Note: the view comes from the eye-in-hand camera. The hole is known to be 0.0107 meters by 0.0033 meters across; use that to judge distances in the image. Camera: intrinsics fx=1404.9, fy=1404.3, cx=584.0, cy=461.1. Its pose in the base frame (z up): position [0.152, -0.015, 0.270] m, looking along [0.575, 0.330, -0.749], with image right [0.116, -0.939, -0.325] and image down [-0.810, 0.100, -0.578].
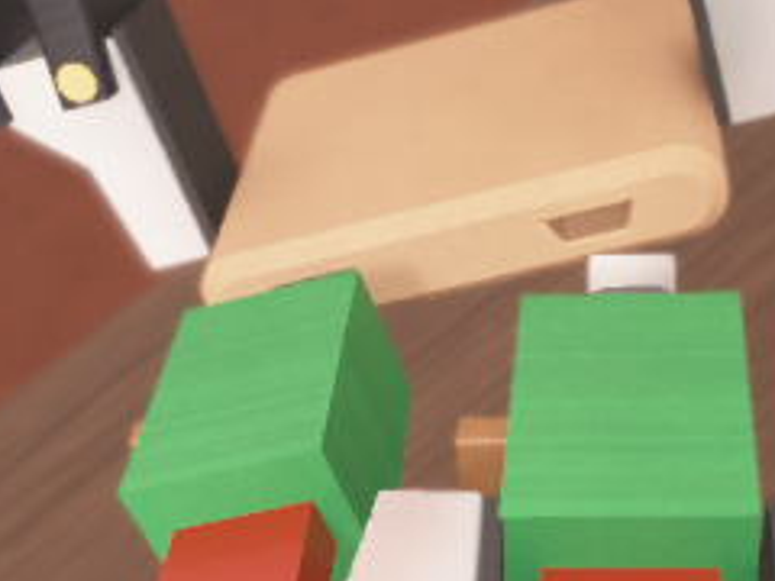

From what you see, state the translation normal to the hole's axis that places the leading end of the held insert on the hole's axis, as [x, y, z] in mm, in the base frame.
[-1.1, 4.6, -1.0]
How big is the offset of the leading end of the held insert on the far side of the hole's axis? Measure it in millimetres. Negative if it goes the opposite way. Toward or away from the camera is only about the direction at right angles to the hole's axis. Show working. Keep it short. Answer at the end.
Leading end at (632, 263), hole at (592, 225)
Gap along the axis ≈ 12.3 mm
Pushed straight in, it lands at (628, 205)
Its miss has a component of 18.1 px to the near side
Scale that way ≈ 7.63 px/mm
Offset = 18.1 / 7.63 = 2.4 mm
=> -2.4
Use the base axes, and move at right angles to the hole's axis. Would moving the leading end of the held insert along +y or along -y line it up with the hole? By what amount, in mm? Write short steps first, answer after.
Move right ≈ -4.2 mm, along [0.14, -0.95, -0.28]
Move to the far side ≈ 2.4 mm, along [-0.24, 0.24, -0.94]
y: -4.2 × -0.95 + 2.4 × 0.24 = 4.6 mm
=> 4.6 mm +y
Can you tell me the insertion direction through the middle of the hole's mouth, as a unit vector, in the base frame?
[0.96, 0.19, -0.19]
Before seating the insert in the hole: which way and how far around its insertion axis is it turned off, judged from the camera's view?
clockwise 13°
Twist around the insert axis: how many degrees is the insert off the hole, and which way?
13°, clockwise
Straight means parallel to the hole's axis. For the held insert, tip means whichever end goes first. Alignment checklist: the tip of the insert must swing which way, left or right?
left
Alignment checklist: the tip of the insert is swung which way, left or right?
right
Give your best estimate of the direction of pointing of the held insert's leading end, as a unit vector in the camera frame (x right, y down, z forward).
[0.03, -0.66, 0.75]
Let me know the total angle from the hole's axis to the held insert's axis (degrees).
2
